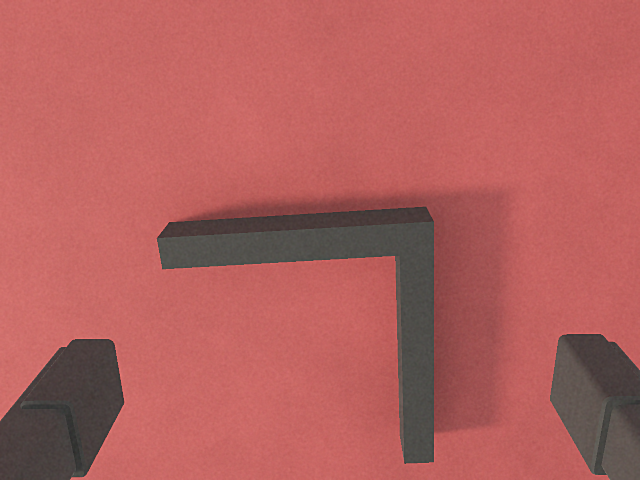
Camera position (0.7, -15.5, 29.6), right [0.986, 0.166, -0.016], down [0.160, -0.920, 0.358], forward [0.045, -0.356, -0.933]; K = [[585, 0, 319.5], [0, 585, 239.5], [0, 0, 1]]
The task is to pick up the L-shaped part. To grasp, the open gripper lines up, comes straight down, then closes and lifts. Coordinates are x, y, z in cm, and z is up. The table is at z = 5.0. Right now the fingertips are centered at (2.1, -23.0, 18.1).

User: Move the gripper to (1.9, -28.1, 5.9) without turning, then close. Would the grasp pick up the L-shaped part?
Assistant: No.

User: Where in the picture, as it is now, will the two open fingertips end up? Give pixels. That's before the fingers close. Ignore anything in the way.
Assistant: (200, 313) and (419, 310)

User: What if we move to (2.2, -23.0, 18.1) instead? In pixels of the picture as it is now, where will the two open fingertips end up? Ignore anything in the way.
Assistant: (126, 373) and (559, 369)
